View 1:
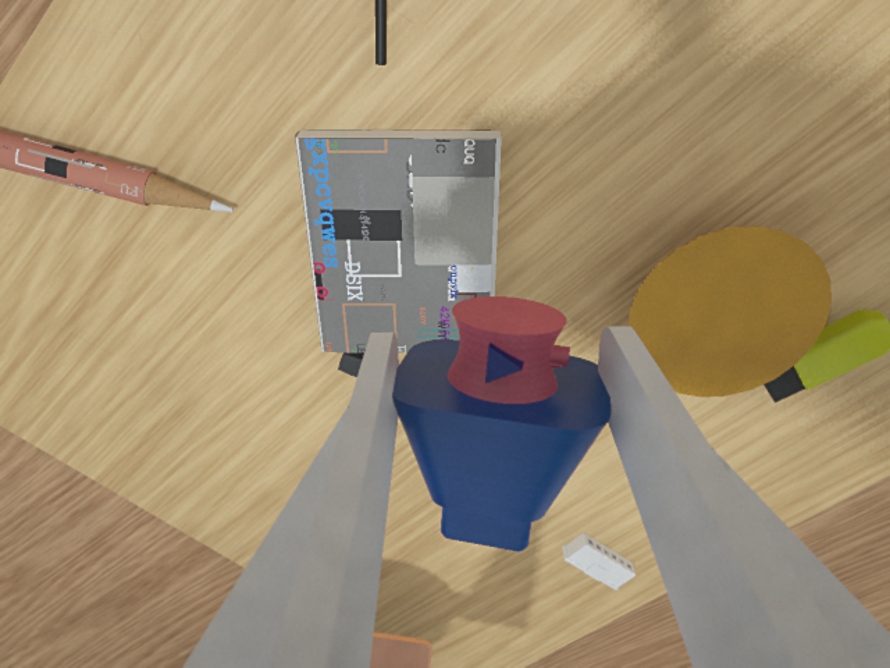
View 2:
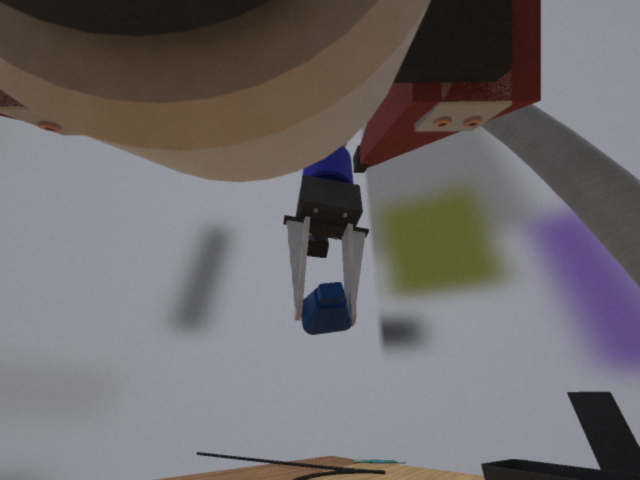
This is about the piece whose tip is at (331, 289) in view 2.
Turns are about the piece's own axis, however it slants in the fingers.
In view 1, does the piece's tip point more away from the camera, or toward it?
away
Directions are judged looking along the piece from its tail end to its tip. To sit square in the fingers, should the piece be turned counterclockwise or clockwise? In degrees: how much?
11.0° counterclockwise
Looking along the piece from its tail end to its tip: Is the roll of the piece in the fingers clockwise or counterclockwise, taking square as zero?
clockwise
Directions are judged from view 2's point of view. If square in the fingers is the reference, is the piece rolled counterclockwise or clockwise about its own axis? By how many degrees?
11.0° counterclockwise
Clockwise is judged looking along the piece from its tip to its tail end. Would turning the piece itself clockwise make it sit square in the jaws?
yes
